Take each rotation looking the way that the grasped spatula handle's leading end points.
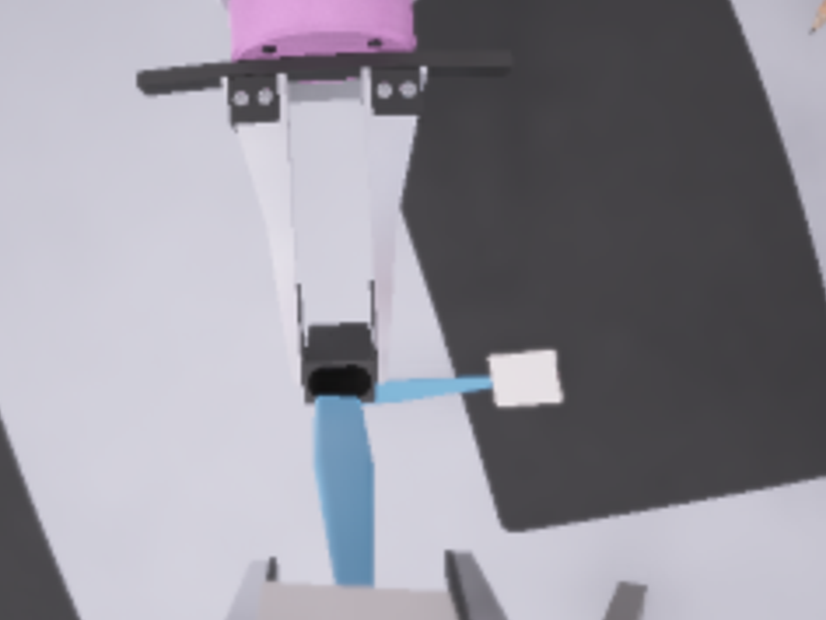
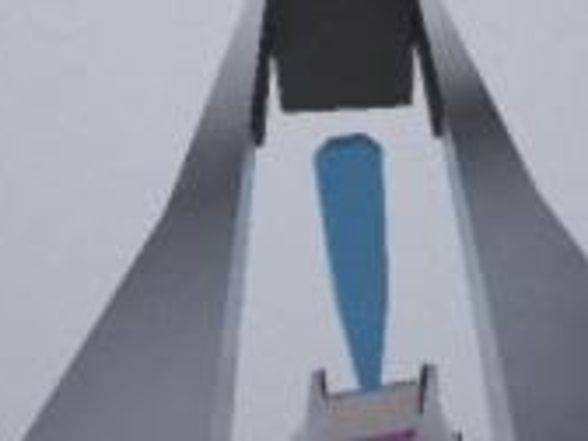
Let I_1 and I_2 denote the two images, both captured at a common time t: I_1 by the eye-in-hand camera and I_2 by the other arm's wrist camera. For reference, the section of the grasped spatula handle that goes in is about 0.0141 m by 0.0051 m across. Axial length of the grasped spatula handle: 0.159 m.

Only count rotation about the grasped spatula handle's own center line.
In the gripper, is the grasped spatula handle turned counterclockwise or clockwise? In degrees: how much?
Clockwise, 7 deg
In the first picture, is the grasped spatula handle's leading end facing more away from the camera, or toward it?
Away
